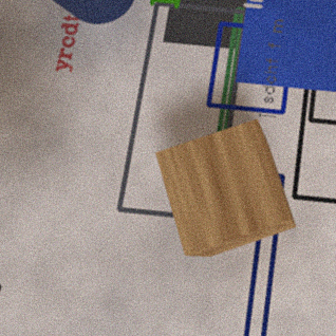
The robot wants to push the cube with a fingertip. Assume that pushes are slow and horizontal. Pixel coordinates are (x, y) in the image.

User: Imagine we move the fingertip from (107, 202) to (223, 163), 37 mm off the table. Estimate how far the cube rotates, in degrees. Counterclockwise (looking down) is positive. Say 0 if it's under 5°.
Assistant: -36
